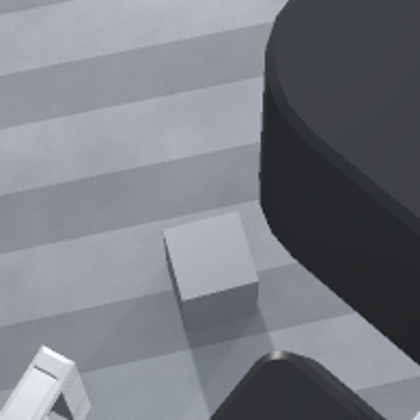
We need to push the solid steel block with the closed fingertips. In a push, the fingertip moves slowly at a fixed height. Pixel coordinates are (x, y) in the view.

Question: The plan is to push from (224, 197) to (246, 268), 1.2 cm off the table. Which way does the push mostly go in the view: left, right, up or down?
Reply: down

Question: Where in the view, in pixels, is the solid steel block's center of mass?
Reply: (211, 273)

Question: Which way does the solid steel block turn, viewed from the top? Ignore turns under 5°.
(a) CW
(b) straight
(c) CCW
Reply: a
